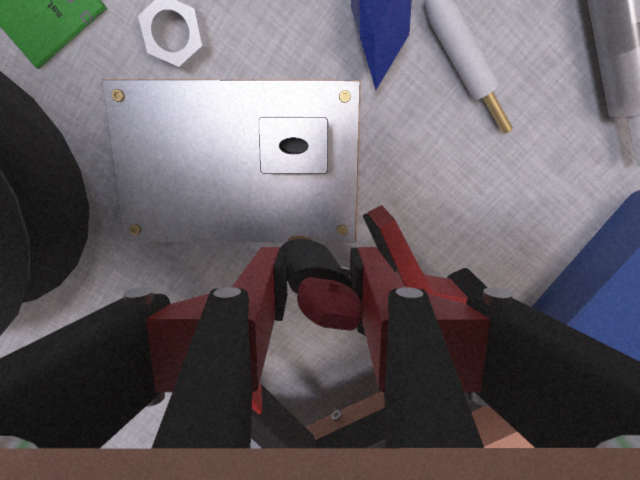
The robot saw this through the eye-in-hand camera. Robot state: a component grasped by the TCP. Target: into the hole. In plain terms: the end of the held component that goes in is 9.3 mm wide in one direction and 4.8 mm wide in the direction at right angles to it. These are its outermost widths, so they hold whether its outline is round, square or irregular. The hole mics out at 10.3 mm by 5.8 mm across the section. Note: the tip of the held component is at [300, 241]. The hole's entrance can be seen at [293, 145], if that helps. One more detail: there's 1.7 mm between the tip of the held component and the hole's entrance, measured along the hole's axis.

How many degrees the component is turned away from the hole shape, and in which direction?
12° clockwise
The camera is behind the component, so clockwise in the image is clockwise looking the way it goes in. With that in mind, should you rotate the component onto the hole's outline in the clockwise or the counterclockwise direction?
Rotate it in the counterclockwise direction.
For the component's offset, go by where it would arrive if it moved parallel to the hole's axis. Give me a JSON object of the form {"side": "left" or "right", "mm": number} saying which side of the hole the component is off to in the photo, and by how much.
{"side": "right", "mm": 2}
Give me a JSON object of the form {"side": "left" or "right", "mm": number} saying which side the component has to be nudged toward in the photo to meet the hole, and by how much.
{"side": "left", "mm": 2}
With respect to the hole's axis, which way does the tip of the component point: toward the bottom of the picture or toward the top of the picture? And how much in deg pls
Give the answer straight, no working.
down, 1°
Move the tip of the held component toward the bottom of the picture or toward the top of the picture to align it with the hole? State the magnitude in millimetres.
up, 33 mm
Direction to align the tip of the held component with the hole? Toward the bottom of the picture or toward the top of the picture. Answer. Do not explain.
up
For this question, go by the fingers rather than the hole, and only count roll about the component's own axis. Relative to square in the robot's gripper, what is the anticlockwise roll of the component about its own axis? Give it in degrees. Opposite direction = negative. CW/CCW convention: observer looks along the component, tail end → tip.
-12
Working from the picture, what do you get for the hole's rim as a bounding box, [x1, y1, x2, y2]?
[278, 137, 308, 154]
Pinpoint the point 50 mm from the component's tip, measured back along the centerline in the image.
[325, 294]
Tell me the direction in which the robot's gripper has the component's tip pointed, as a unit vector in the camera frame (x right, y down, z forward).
[-0.17, -0.26, 0.95]
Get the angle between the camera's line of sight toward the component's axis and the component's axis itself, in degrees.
16°
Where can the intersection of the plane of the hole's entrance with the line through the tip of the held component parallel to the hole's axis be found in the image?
[300, 240]
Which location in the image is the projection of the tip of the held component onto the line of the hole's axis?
[293, 146]
